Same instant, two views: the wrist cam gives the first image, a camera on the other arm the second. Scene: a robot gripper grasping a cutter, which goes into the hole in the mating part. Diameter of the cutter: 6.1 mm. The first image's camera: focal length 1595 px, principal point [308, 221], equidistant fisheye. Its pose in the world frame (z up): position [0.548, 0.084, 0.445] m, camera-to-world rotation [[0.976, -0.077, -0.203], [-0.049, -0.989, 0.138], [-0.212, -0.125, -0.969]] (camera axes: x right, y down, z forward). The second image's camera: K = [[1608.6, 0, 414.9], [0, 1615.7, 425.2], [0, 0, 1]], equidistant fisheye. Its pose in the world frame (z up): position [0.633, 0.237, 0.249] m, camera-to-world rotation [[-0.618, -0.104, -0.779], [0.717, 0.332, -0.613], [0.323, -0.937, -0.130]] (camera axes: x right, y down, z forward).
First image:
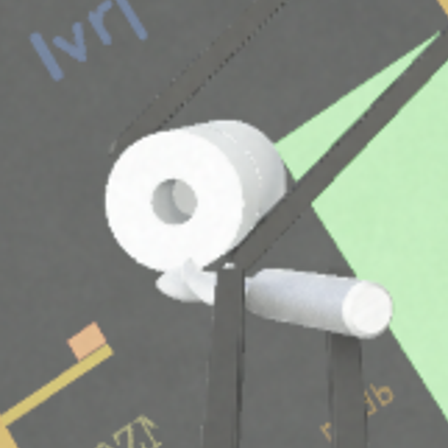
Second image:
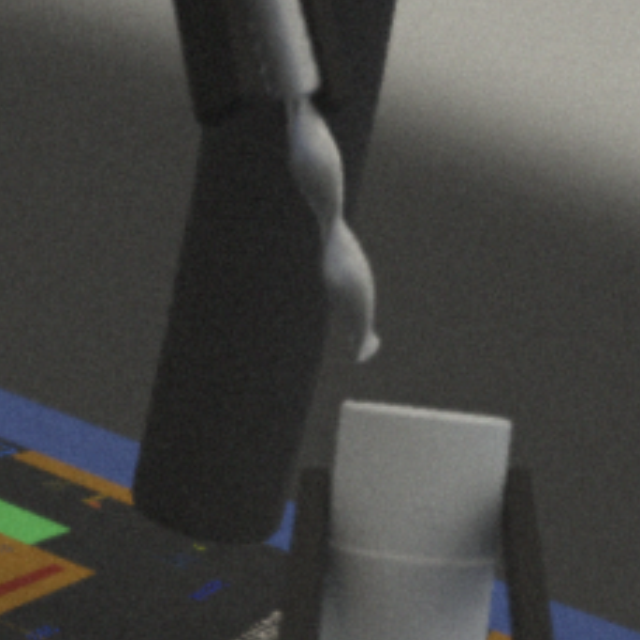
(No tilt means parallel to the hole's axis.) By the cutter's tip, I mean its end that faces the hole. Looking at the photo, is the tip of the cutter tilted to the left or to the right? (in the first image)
To the left.
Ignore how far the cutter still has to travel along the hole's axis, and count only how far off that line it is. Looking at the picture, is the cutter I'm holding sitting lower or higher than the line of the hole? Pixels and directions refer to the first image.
lower
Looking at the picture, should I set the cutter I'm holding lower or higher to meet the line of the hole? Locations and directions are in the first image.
higher
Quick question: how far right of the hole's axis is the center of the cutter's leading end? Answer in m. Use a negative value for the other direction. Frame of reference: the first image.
+0.0017
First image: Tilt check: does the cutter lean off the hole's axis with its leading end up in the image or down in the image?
Down
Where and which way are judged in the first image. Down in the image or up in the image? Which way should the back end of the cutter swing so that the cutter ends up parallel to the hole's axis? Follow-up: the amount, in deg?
4° down
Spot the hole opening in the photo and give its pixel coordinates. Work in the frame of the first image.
[173, 202]
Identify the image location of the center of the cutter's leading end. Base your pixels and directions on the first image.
[175, 277]
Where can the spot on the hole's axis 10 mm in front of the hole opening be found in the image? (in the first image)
[157, 209]
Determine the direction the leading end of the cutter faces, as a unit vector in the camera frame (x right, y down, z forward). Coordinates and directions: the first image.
[-0.42, -0.02, 0.91]
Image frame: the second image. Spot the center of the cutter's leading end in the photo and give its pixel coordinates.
[365, 350]
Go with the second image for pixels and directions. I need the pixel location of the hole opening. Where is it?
[426, 411]
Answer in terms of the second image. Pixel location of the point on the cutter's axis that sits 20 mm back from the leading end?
[325, 201]
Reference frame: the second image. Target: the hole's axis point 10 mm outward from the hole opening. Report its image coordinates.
[435, 328]
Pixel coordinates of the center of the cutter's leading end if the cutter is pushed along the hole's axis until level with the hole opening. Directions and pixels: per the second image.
[360, 402]
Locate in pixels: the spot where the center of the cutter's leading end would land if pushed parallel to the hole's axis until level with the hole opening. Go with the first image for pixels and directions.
[185, 271]
